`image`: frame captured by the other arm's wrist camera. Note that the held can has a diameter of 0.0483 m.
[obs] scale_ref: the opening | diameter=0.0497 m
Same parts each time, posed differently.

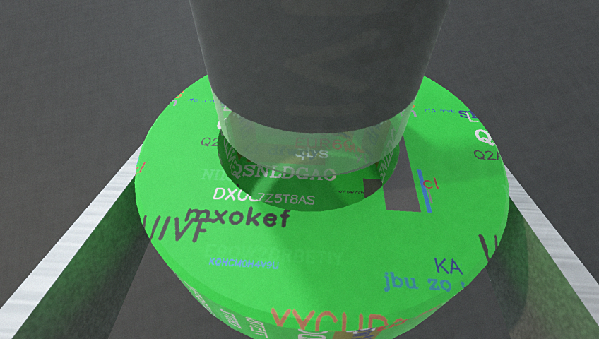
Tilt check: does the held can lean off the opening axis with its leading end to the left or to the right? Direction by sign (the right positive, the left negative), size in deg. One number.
0
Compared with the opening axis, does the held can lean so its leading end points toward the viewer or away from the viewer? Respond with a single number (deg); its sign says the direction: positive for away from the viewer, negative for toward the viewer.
-1
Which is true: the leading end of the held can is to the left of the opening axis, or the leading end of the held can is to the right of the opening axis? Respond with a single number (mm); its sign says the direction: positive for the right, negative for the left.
1
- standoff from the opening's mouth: 6 mm

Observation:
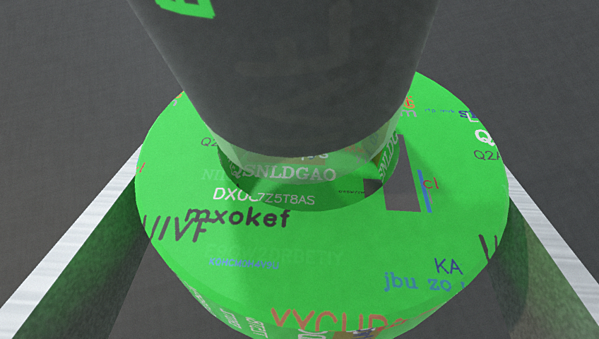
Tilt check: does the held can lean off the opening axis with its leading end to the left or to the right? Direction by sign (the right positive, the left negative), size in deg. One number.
5
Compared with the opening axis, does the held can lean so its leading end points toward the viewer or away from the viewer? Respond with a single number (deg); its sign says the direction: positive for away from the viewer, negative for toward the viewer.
14
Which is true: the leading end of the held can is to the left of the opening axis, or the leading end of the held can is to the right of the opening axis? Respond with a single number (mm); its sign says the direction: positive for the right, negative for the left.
-2
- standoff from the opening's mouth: 9 mm

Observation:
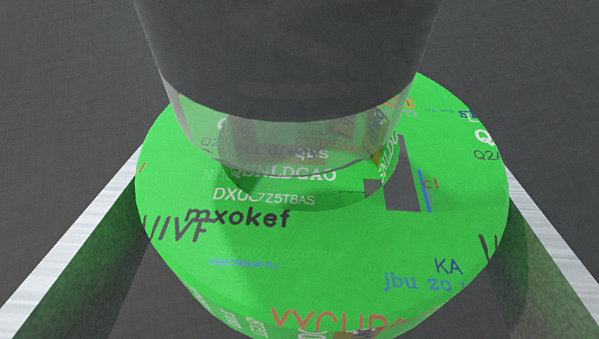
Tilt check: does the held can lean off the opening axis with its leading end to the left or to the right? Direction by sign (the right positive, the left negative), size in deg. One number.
-1
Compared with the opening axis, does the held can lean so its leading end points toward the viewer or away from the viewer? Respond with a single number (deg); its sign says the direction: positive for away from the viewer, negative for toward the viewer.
0
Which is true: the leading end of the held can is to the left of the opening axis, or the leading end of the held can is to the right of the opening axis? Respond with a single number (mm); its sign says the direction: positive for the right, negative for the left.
-5
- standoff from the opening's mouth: 16 mm

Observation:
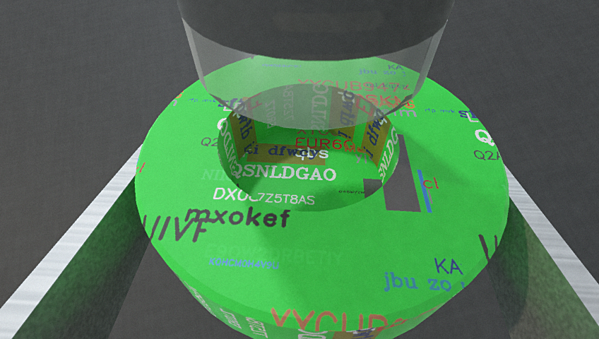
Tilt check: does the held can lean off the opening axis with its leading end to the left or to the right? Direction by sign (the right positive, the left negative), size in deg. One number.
0
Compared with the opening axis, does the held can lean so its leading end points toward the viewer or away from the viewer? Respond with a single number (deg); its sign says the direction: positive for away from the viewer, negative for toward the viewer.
0
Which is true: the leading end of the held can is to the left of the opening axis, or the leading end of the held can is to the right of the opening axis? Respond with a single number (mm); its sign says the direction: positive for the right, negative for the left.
0
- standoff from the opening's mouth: 22 mm
